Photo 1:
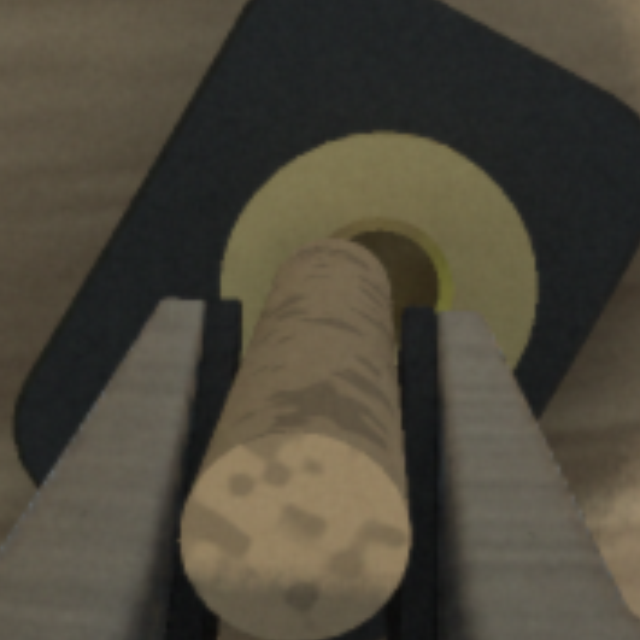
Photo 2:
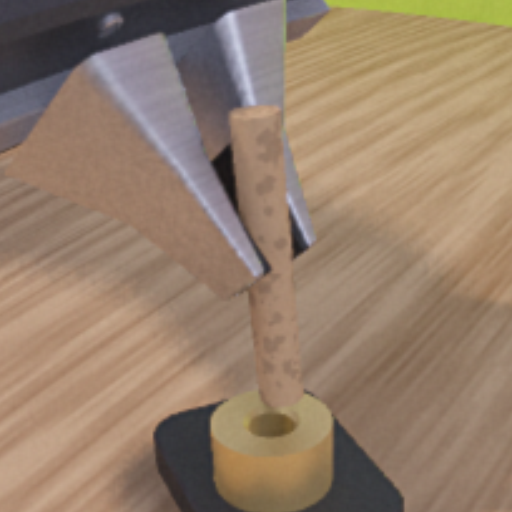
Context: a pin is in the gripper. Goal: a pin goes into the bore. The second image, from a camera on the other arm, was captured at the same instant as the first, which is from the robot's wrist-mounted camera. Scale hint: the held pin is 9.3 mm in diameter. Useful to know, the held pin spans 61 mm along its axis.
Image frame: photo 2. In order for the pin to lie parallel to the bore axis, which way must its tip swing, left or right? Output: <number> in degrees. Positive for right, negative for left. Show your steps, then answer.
Tip at x=281, y=395
50 mm back along its center line: x=259, y=168
If it were straight, that would be at x=275, y=168
The difference has a component of 15.6 px left
At about 5.41 px/mm, that's 15.6 / 5.41 = 2.9 mm
Its rear end leans asin(2.9 / 50) = 3° that way, so its tip points right
Answer: -3
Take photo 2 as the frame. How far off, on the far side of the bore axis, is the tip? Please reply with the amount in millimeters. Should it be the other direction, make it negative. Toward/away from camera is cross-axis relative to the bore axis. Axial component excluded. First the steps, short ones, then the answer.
Tip at x=281, y=395, bore at x=271, y=421
Gap along the axis ≈ 4.6 mm
Pushed straight in, it lands at x=282, y=413
Its miss has a component of 7.2 px away from the camera
Scale that way ≈ 2.64 px/mm
Offset = 7.2 / 2.64 = 2.7 mm
Answer: +2.7
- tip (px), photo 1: x=330, y=296
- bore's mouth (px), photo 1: x=378, y=291
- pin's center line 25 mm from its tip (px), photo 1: x=321, y=361
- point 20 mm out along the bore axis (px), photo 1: x=371, y=324
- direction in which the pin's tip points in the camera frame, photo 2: [0.06, 0.82, 0.57]
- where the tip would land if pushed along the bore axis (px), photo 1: x=333, y=289
